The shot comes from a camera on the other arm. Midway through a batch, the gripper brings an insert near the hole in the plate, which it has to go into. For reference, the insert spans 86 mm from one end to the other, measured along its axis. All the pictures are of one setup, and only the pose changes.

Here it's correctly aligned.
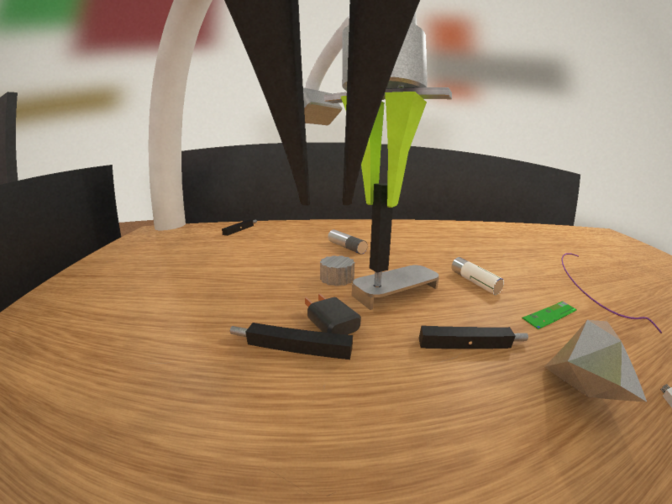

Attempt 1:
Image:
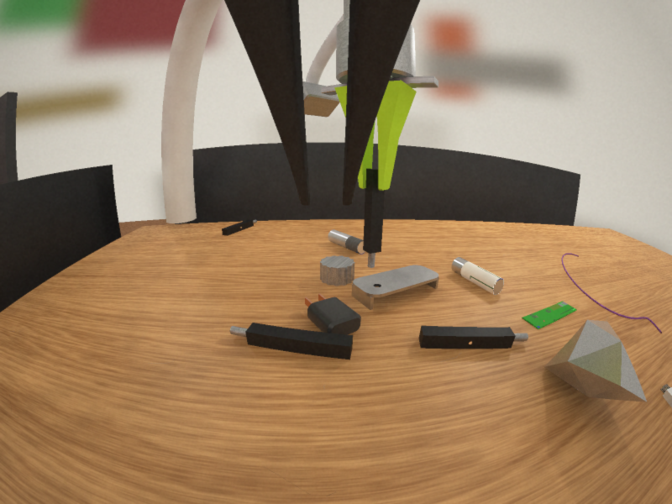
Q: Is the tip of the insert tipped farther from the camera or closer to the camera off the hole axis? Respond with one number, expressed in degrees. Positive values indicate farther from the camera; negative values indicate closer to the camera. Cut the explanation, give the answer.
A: 0
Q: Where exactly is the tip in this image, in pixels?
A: [371, 266]
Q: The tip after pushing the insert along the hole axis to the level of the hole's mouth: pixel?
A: [370, 278]
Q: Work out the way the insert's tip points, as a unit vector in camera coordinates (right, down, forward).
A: [-0.01, 0.94, 0.33]

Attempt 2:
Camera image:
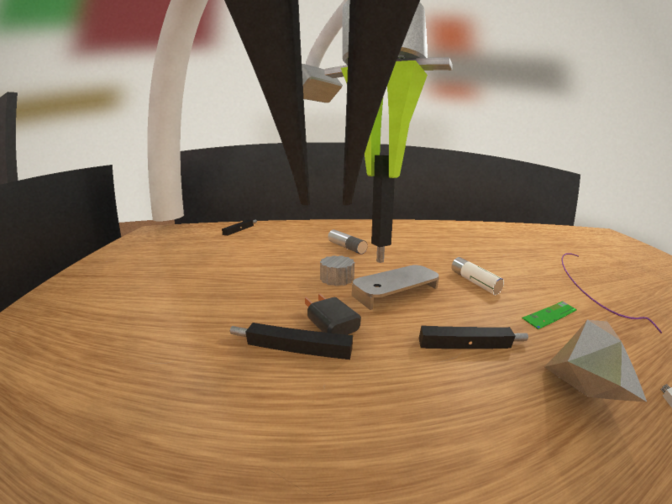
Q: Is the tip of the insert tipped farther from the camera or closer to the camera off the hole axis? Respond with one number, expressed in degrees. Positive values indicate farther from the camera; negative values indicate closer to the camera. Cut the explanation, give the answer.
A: 0
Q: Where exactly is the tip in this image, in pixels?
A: [380, 261]
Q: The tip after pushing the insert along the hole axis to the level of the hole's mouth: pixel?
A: [378, 286]
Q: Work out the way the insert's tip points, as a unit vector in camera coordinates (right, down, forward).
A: [0.00, 0.95, 0.32]
